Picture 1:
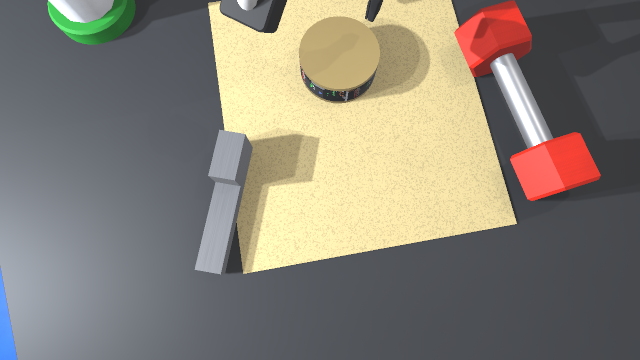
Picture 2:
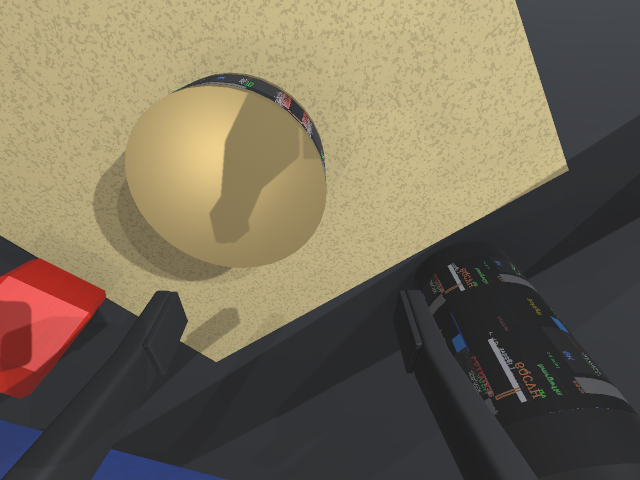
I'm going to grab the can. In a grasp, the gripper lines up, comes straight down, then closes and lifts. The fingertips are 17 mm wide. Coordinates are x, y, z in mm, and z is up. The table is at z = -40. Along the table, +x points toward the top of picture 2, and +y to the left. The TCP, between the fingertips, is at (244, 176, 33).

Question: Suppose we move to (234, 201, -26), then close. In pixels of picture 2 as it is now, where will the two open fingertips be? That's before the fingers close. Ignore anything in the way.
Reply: (180, 239) and (327, 239)

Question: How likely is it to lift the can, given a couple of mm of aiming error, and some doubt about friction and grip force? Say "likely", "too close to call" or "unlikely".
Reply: unlikely
